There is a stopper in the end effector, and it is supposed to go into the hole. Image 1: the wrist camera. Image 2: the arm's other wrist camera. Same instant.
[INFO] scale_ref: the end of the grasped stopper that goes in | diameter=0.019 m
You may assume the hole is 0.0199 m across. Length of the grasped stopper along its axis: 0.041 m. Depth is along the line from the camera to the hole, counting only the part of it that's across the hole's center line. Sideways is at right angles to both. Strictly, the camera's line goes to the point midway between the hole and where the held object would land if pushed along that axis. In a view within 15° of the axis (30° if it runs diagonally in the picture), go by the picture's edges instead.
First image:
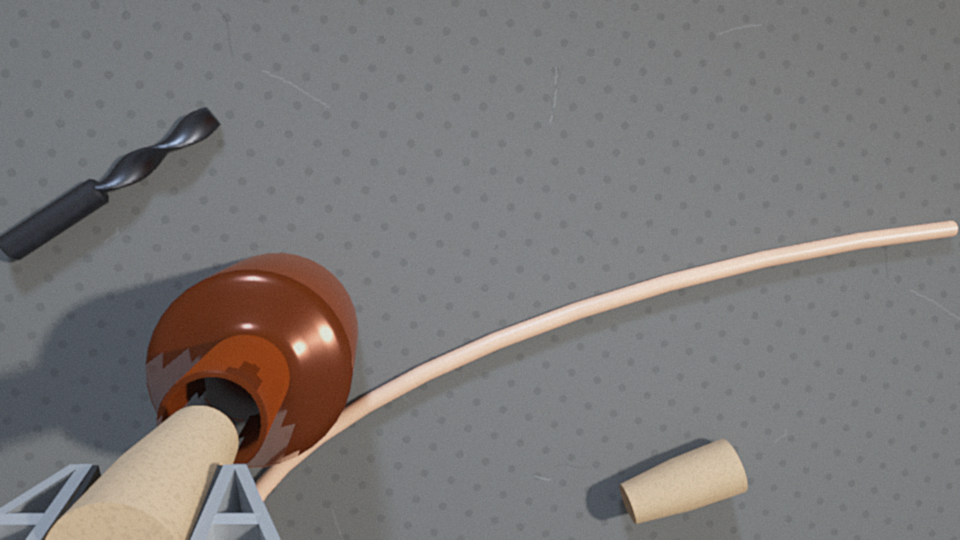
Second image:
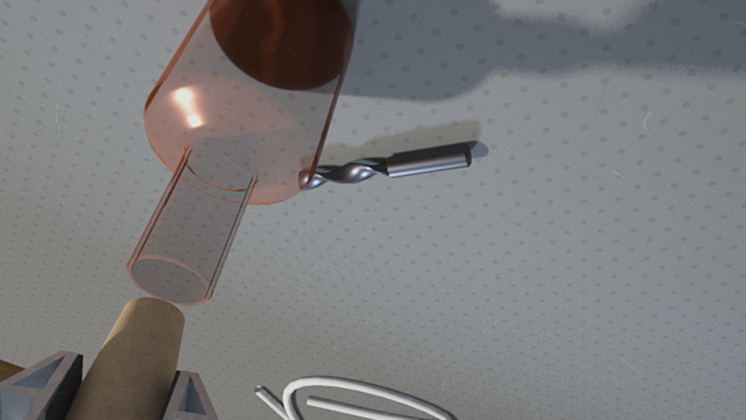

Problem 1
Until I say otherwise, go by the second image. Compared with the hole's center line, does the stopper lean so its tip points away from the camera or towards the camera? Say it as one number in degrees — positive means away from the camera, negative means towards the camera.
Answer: 9
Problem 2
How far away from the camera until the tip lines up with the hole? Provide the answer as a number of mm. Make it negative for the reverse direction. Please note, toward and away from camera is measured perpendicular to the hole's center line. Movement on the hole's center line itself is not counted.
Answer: 0.4
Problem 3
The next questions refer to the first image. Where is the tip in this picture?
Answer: (200, 440)
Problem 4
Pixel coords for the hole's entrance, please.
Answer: (212, 423)
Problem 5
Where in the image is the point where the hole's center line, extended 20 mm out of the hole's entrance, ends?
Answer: (189, 454)
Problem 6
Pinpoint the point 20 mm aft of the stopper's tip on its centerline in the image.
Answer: (164, 491)
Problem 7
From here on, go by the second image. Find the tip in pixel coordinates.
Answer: (154, 316)
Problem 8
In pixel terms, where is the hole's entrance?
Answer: (169, 282)
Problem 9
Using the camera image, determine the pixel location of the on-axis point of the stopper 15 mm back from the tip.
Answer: (135, 369)
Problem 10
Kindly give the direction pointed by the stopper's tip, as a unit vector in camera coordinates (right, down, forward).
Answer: [0.04, -0.68, 0.73]
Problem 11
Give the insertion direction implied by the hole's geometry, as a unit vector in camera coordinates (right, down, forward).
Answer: [0.16, -0.75, 0.64]
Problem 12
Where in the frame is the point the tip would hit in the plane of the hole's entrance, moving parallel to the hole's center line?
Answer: (170, 281)
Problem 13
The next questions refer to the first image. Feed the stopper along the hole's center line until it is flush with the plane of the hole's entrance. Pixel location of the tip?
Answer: (211, 425)
